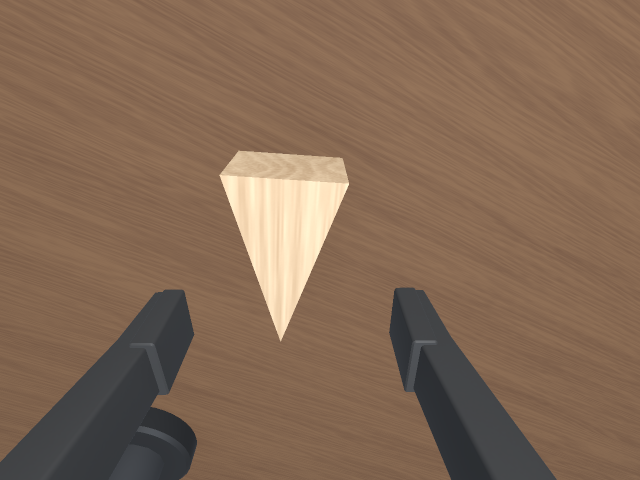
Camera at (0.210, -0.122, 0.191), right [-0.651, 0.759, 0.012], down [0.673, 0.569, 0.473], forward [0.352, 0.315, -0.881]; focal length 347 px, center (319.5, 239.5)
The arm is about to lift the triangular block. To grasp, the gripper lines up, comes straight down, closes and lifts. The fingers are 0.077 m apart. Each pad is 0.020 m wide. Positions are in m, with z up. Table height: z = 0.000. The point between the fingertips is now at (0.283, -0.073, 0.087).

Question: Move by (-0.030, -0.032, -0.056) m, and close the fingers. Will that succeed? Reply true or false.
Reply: true

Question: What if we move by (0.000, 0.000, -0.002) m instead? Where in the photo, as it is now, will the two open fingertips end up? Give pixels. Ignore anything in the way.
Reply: (191, 309) and (390, 308)

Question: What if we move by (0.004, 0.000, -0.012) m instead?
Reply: (194, 298) and (379, 297)

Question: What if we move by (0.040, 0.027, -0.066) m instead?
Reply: (229, 304) and (354, 303)

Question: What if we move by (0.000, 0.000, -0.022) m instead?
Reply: (205, 280) and (381, 278)
